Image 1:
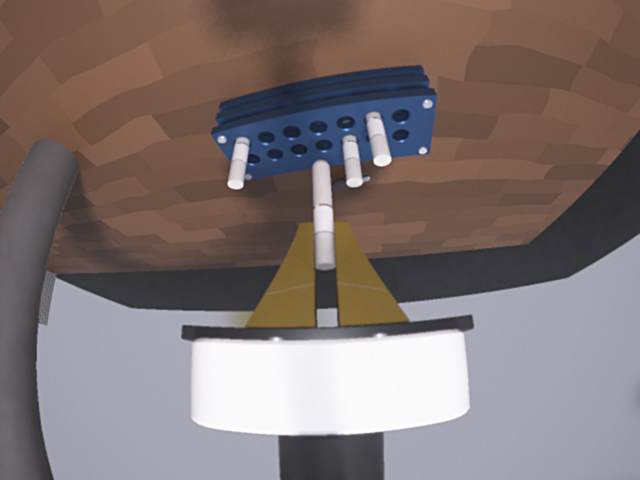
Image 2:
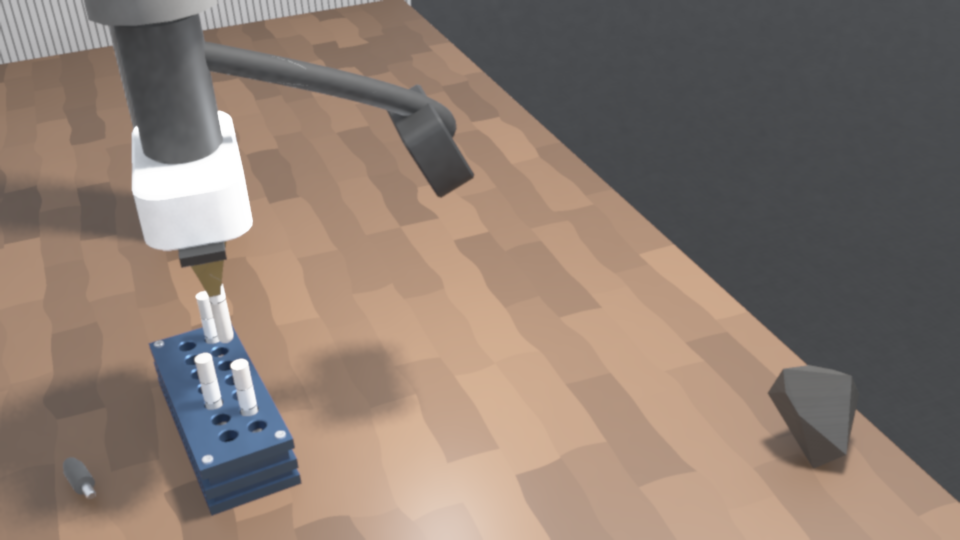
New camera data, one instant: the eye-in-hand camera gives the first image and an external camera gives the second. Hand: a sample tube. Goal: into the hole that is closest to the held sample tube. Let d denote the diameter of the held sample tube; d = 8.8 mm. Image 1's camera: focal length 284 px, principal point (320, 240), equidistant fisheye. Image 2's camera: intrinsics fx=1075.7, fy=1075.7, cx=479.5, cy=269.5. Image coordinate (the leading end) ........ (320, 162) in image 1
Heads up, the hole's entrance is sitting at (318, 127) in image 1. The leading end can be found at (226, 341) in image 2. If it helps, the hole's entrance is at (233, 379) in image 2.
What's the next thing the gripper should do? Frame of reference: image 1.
It's lined up and straight, so guide it straight in.
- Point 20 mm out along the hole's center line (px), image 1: (319, 152)
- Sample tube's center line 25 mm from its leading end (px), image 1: (322, 202)
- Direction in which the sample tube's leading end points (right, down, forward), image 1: [-0.04, -0.91, 0.41]
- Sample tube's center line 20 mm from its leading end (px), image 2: (220, 312)
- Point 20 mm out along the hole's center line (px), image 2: (227, 351)
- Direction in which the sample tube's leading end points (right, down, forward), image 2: [0.06, 0.85, 0.53]
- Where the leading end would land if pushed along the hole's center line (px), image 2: (234, 379)
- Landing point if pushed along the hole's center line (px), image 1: (319, 127)
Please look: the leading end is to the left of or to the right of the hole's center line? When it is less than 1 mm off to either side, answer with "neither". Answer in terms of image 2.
neither
